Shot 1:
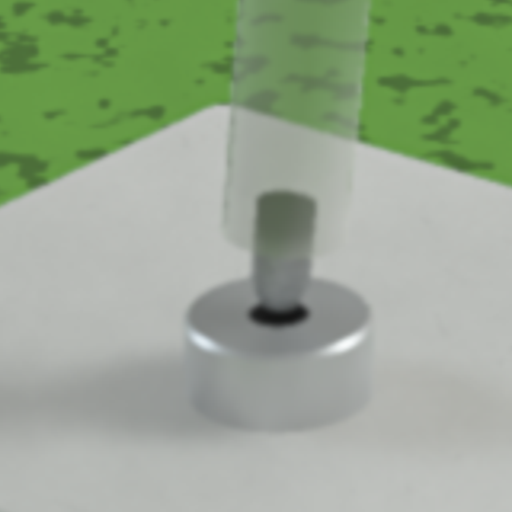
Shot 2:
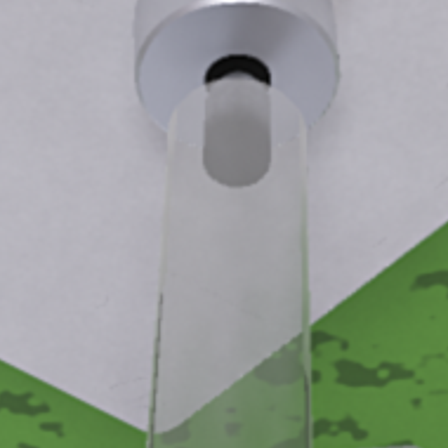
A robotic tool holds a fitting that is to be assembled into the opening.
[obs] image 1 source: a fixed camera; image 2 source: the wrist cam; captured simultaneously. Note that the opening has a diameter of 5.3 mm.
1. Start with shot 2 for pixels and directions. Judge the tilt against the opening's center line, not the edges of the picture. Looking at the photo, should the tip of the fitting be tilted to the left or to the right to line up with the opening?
To the left.
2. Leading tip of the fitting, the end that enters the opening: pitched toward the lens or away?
Away
